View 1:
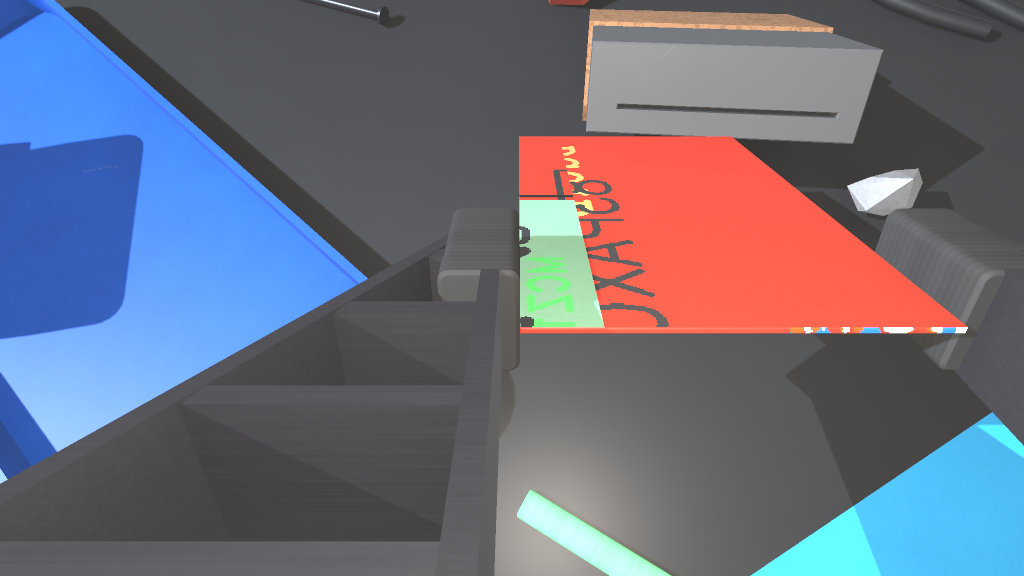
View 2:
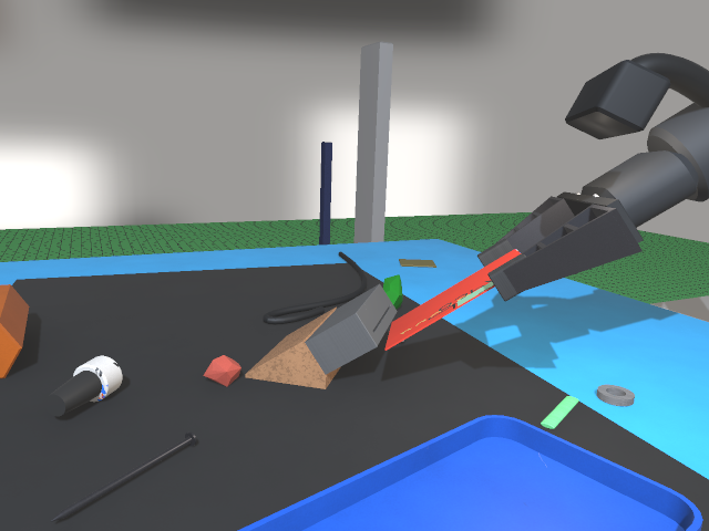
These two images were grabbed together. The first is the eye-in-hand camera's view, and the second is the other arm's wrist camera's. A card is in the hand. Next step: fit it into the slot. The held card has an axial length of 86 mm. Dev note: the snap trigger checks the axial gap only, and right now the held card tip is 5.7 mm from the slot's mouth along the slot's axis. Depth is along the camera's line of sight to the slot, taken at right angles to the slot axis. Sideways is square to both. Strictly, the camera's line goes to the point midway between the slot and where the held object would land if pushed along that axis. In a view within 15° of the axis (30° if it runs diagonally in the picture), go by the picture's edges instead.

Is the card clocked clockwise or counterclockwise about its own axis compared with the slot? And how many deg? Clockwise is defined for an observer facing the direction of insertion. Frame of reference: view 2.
1 degree counterclockwise
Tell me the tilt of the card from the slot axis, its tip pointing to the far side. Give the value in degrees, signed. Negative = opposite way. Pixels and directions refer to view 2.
-6
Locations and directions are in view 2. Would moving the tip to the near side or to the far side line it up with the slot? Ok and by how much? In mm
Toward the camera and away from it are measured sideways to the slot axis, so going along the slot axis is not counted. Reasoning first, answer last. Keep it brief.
View 2: tip at (388, 335), slot at (382, 317)
View 1: tip at (624, 137), slot at (725, 111)
Let g be the gap along the axis, d the offset away from view 2's camera, and s the offset downward in view 2
s ≈ 10.9 mm
In view 2 it looks -1.9 mm out along the axis: 0.95 g + 0.32 d - 0.01 s = -1.9
In view 1 it looks -11.4 mm out along the axis: 0.31 g + 0.8 d + 0.5 s = -11.4
Solving: g = 6.0 mm, d = -23.4 mm
=> 23.4 mm to the far side
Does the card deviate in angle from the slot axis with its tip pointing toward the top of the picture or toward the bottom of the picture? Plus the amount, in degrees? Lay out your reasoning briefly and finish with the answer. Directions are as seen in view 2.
Tip at (388, 335)
50 mm back along its center line: (465, 290)
If it were straight, that would be at (465, 293)
The difference has a component of 3.1 px toward the top of the picture
At about 1.85 px/mm, that's 3.1 / 1.85 = 1.7 mm
Its rear end leans asin(1.7 / 50) = 2° that way, so its tip points toward the bottom of the picture
=> 2 degrees down
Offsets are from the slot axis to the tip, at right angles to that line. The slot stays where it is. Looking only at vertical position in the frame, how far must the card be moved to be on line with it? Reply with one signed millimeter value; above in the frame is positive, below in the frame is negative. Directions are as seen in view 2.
+10.9 mm
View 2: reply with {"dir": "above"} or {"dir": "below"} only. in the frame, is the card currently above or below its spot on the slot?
{"dir": "below"}
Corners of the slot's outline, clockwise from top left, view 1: (621, 104), (833, 113), (832, 118), (621, 109)
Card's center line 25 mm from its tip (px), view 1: (644, 169)
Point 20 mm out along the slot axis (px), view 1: (743, 132)
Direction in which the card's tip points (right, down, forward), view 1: [0.00, -0.50, 0.87]
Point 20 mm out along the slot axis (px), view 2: (410, 302)
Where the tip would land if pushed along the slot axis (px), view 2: (380, 339)
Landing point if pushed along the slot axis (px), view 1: (623, 131)
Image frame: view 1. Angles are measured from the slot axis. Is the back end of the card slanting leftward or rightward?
It slants rightward.
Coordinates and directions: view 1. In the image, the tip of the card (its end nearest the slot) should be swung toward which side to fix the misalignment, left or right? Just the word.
right
